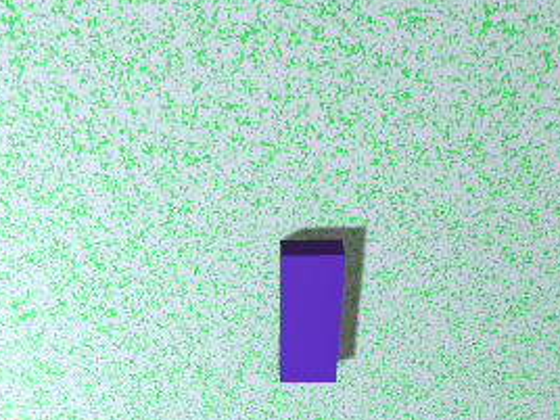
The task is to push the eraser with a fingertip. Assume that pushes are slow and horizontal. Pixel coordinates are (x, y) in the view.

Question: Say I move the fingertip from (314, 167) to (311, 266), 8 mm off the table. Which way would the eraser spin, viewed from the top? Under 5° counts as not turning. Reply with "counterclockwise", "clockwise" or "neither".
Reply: neither
